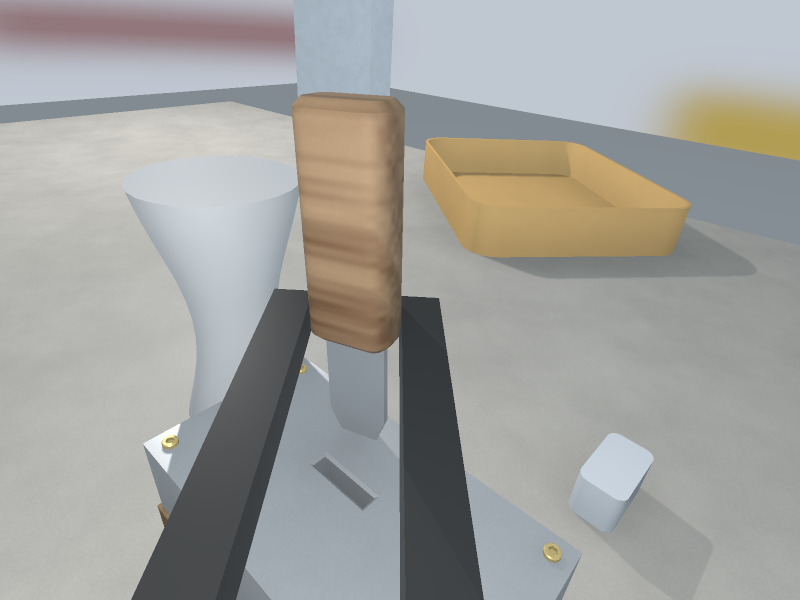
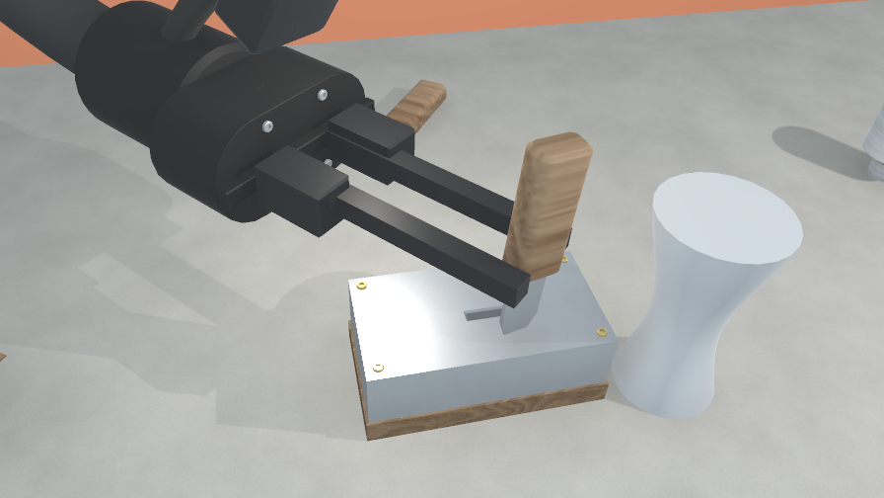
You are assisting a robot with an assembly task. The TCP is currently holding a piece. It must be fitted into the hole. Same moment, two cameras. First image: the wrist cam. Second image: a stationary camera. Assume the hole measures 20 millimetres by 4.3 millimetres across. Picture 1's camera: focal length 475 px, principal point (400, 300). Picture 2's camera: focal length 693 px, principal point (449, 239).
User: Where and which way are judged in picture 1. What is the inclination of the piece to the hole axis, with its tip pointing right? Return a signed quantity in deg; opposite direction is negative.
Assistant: 2

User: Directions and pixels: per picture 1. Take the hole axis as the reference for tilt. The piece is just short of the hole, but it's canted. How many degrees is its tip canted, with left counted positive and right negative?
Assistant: -2°

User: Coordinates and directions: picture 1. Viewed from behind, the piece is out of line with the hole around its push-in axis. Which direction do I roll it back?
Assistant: Clockwise

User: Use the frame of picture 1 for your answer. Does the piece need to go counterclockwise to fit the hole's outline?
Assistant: No

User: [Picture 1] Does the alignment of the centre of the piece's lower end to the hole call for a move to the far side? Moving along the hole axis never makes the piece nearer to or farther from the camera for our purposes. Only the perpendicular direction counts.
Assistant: no

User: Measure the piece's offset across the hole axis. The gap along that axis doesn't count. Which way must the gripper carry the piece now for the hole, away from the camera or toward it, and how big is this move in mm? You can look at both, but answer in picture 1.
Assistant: Toward the camera, 15 mm.

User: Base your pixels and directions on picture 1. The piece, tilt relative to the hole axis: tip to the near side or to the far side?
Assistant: near side

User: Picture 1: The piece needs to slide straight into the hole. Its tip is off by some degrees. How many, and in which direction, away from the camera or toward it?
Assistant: 3 degrees, toward the camera.

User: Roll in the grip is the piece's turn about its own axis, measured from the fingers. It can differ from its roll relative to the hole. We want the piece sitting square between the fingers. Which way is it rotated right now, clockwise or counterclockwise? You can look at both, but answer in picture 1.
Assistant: Right now it's rotated clockwise, by 26°.

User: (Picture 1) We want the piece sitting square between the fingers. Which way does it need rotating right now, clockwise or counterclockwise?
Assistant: It needs rotating counterclockwise, by 26°.
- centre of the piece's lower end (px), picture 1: (359, 432)
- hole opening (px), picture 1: (342, 479)
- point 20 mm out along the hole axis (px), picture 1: (342, 427)
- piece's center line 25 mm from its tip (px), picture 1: (356, 365)
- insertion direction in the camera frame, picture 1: [-0.06, 0.85, 0.52]
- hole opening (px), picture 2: (489, 312)
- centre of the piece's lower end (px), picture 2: (515, 329)
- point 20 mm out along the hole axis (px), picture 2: (493, 280)
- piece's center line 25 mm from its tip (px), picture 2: (525, 287)
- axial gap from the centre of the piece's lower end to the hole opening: 2 mm
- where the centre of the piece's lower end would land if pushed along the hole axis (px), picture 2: (514, 333)
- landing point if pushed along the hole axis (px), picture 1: (359, 437)

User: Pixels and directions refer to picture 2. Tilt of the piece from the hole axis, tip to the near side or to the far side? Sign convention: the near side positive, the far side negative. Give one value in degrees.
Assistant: 1
